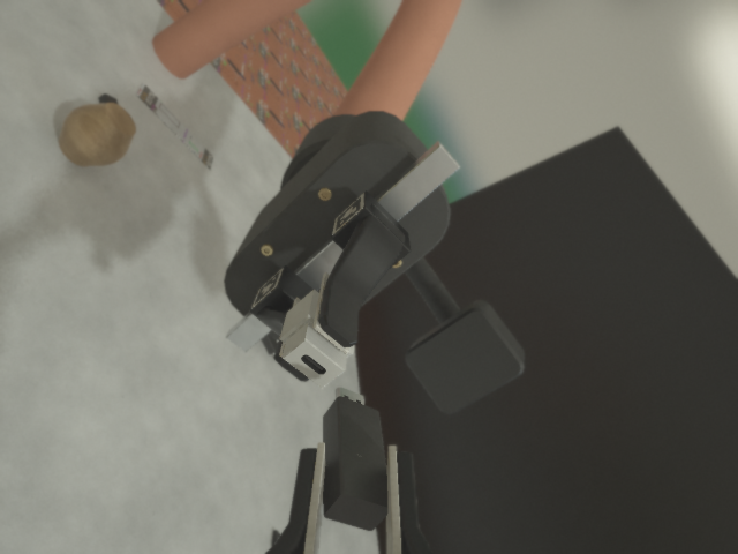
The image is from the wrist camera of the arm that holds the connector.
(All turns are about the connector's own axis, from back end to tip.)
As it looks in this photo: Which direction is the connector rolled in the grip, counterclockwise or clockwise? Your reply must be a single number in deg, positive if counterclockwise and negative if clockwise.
-29
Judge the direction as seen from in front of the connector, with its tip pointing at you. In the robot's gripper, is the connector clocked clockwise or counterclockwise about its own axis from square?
Counterclockwise
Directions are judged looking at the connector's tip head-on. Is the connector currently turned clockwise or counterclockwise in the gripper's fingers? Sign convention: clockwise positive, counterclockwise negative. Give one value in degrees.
-29
